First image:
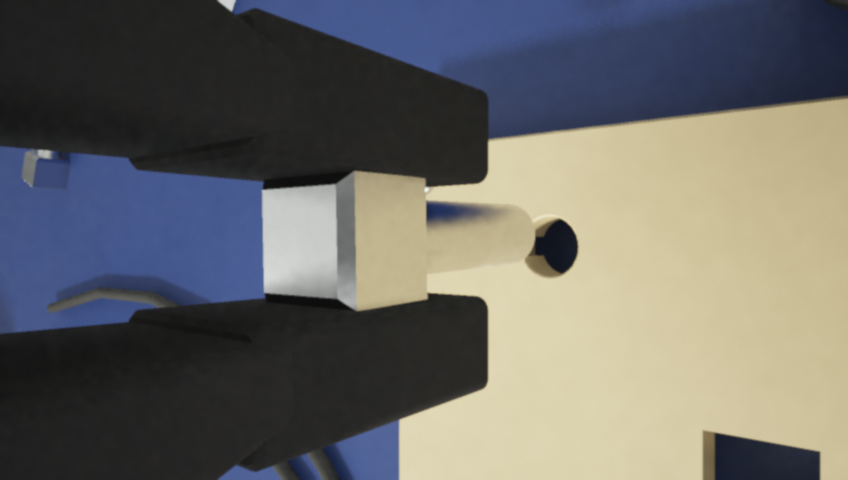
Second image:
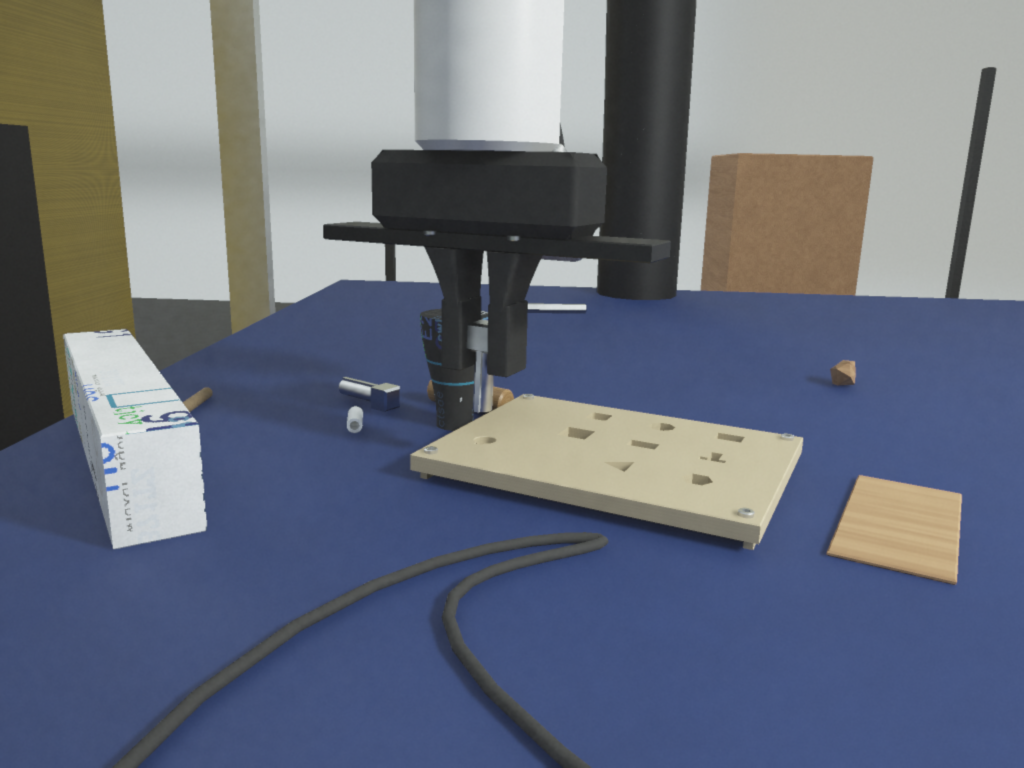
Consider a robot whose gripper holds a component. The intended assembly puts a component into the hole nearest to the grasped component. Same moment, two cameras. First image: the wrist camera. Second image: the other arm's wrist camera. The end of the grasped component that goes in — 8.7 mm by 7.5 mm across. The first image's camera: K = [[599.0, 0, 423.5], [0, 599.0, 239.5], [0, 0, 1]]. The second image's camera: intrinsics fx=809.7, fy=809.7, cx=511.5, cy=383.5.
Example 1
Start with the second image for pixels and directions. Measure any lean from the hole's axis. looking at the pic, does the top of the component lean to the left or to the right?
right

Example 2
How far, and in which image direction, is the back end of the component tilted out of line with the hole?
2° to the right

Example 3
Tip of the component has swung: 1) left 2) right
1

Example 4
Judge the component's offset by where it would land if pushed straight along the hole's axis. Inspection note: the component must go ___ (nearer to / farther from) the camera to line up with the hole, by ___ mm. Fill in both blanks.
Nearer to, 1.1 mm

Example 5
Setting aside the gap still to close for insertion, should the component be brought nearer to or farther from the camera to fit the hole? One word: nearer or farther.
nearer

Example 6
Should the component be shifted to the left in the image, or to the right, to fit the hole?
It should be shifted to the right.
